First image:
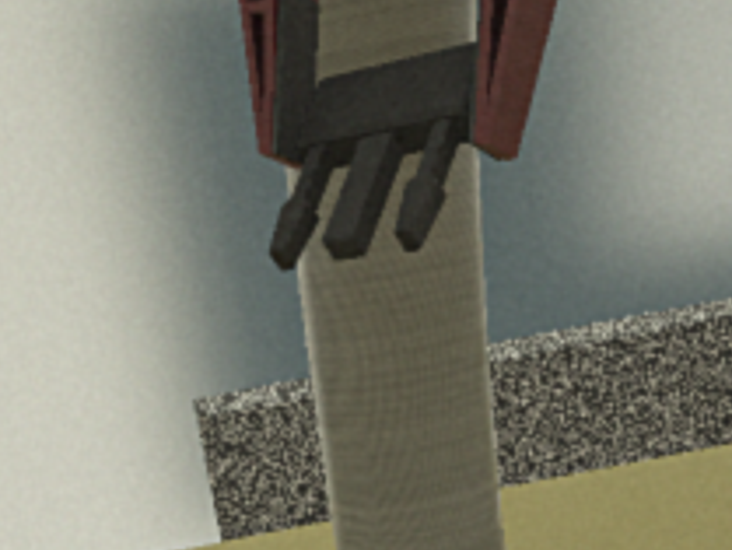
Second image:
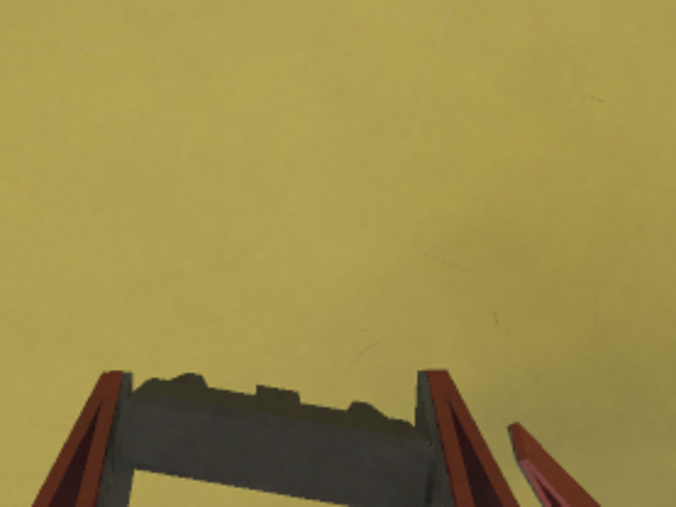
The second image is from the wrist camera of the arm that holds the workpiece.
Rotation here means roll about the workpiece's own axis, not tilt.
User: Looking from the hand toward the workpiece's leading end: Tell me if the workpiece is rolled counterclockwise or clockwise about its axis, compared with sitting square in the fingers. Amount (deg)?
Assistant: 9° clockwise

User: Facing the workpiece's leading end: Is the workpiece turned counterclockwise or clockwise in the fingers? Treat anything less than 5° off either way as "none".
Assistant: Counterclockwise
